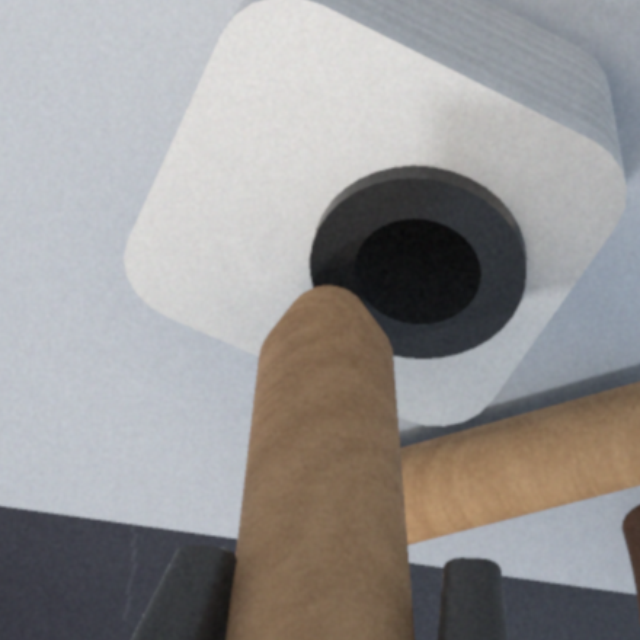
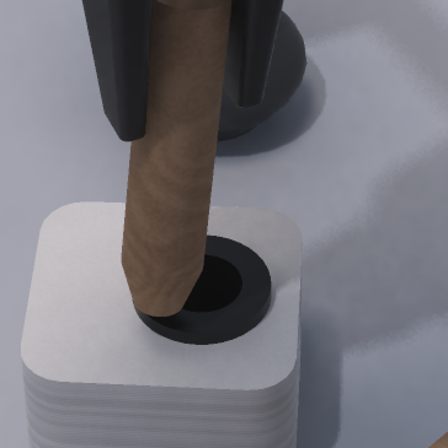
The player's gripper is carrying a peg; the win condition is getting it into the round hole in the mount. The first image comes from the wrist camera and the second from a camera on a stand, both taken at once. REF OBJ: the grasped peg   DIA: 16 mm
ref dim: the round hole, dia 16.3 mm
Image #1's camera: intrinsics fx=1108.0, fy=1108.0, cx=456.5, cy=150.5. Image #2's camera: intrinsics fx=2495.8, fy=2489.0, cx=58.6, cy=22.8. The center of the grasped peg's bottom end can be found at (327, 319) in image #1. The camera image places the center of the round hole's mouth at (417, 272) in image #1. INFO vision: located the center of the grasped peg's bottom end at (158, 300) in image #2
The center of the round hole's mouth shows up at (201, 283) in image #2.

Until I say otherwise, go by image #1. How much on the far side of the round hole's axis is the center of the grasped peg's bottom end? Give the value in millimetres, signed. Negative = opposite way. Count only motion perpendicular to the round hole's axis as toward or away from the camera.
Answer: +6.8

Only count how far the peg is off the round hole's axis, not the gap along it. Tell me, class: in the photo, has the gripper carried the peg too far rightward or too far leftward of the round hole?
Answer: It has carried it too far leftward.

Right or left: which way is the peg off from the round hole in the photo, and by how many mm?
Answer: Left, 10.1 mm

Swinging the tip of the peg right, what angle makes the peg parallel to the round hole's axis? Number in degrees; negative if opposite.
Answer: +7.3

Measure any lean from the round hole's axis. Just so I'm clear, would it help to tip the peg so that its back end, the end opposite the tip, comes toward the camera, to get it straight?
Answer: No

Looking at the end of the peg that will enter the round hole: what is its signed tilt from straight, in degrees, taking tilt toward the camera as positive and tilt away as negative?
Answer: -5.6°
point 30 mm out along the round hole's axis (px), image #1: (394, 437)
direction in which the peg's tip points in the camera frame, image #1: [-0.10, -0.41, 0.91]
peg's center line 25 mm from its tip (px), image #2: (168, 198)
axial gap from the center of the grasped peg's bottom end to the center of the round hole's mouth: 4.0 mm
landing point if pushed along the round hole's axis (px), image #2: (158, 315)
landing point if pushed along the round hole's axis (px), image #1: (331, 300)

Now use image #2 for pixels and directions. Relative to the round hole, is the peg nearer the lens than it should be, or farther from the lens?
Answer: Nearer

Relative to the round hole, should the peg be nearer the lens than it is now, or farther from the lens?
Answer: Farther
